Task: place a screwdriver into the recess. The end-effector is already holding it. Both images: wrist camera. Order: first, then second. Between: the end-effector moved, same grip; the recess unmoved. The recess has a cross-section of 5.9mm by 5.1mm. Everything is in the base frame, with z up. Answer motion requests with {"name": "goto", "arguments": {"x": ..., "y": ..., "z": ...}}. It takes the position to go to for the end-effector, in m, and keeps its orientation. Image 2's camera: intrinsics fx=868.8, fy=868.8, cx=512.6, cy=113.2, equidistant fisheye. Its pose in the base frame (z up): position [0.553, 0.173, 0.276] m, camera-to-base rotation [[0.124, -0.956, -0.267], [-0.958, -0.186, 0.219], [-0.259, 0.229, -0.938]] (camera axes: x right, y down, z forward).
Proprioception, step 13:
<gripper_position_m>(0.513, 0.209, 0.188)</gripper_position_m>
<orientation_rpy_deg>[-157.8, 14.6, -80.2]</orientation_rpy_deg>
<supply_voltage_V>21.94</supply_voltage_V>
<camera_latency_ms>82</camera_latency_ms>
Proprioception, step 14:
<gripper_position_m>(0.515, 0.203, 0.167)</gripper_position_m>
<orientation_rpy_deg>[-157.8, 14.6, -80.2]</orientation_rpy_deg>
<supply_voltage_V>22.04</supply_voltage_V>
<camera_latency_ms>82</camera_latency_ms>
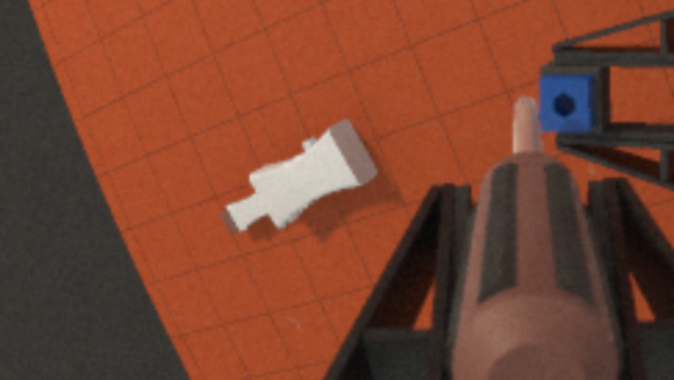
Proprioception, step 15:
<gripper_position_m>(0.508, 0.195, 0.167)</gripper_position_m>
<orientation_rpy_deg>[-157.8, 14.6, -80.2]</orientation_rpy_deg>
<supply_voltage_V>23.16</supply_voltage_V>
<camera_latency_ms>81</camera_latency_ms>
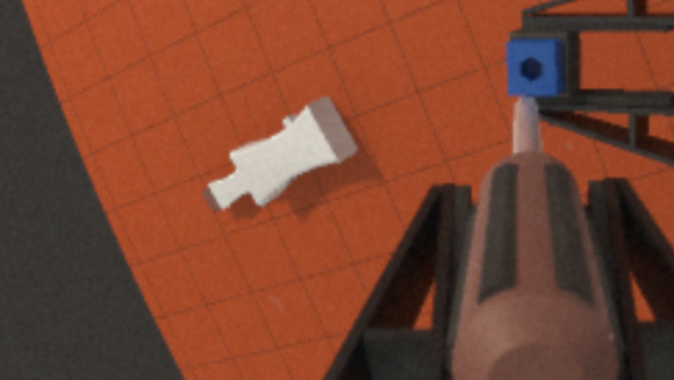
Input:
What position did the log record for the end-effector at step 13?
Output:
(0.513, 0.209, 0.188)
